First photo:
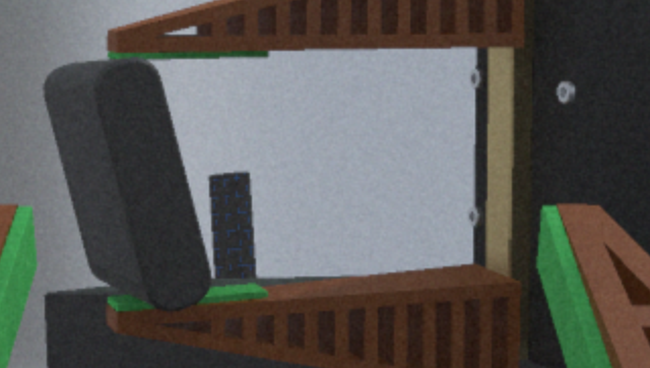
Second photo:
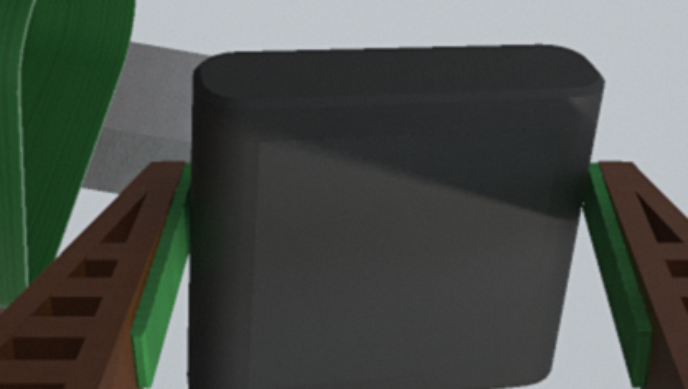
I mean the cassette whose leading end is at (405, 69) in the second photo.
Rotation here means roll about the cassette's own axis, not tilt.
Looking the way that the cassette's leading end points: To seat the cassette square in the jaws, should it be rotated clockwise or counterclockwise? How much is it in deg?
14° counterclockwise
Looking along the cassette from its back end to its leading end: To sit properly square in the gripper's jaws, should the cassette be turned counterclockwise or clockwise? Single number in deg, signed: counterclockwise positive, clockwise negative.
14
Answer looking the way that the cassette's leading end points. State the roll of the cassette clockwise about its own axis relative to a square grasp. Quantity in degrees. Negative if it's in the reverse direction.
14
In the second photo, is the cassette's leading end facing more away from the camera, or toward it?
toward
